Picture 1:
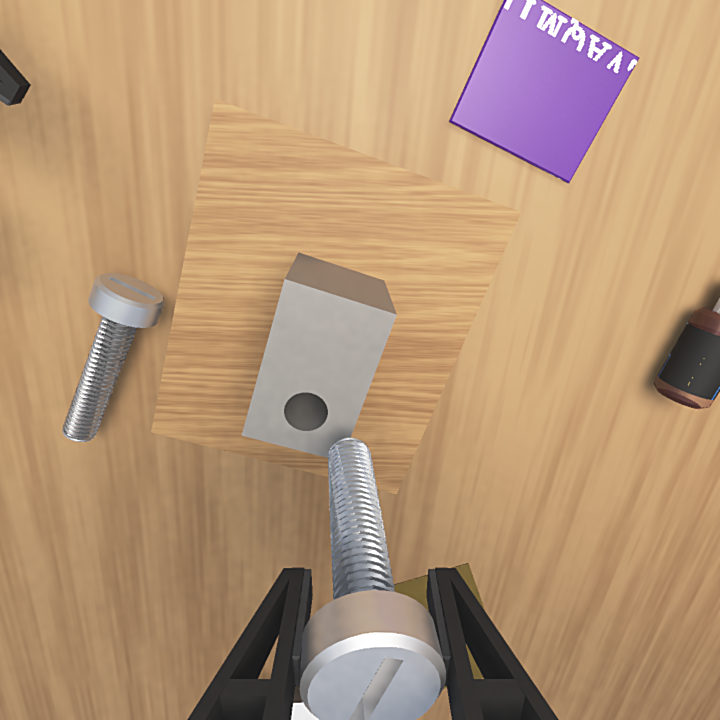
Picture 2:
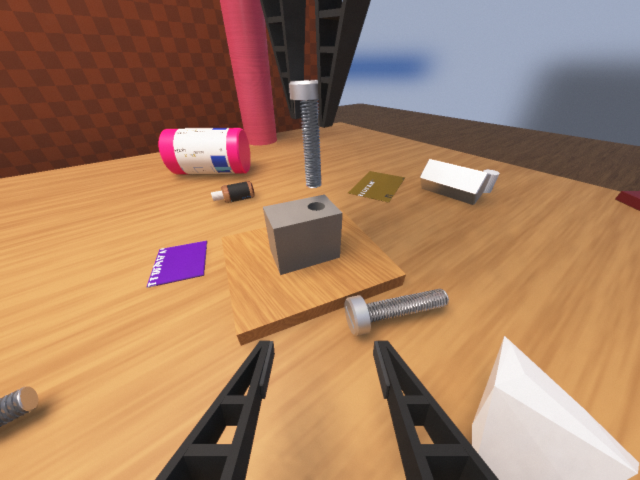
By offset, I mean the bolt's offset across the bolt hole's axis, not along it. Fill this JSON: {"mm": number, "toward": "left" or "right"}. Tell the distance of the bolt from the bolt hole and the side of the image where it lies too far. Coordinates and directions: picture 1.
{"mm": 13, "toward": "right"}
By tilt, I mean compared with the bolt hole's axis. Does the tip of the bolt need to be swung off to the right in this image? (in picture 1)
Yes.
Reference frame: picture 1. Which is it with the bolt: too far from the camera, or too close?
Too far from the camera, 7 mm.
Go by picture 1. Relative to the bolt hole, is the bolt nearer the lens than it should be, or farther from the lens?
Farther
